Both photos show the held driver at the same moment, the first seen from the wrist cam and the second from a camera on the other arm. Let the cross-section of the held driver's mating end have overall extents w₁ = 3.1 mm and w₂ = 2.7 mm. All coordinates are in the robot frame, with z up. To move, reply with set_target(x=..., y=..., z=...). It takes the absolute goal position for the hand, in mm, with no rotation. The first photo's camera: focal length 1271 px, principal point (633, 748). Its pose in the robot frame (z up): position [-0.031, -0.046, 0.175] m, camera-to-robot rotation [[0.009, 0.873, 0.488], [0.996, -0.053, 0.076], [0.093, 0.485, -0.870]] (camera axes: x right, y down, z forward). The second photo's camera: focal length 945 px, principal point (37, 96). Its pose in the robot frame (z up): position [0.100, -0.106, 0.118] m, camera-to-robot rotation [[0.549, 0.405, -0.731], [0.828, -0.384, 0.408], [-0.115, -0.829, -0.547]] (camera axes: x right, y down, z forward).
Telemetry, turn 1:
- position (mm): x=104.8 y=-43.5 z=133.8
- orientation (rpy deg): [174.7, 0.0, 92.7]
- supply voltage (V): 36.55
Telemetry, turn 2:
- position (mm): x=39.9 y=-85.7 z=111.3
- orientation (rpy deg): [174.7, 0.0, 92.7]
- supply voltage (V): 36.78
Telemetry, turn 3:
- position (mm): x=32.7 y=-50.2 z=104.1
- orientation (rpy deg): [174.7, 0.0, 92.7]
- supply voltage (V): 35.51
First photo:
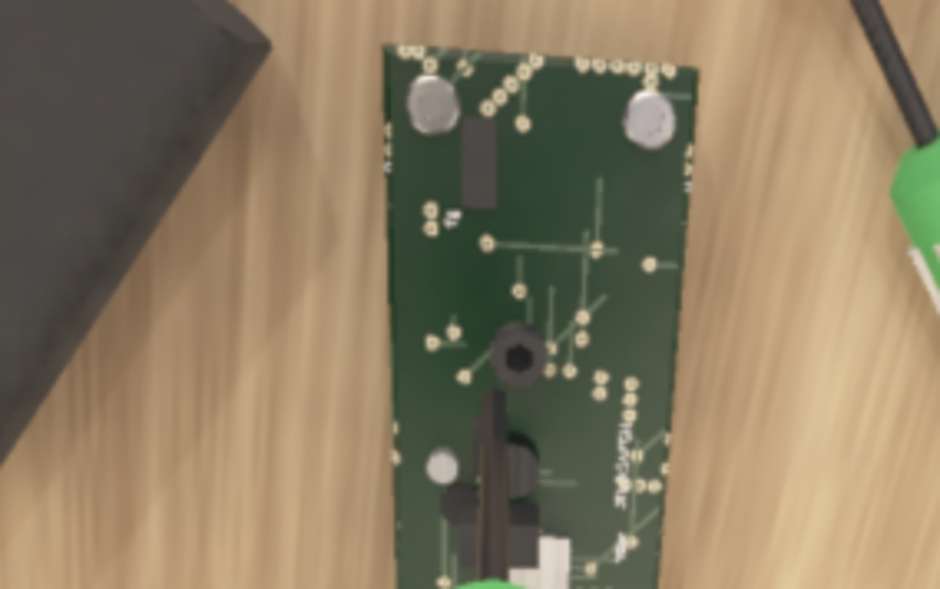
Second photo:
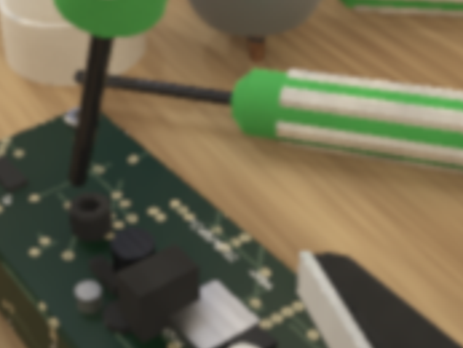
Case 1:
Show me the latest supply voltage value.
35.51 V
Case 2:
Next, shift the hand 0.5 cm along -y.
set_target(x=32.7, y=-55.2, z=104.1)
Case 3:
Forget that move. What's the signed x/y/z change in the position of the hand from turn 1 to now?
x=-72.1 y=-6.7 z=-29.7
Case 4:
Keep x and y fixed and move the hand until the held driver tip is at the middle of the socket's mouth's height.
set_target(x=32.7, y=-50.2, z=96.1)
